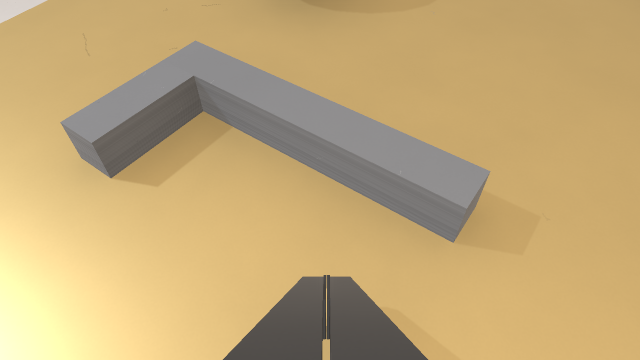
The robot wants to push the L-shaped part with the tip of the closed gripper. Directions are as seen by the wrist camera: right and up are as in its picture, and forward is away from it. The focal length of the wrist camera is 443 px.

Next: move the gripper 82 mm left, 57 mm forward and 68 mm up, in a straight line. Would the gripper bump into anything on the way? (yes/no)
yes
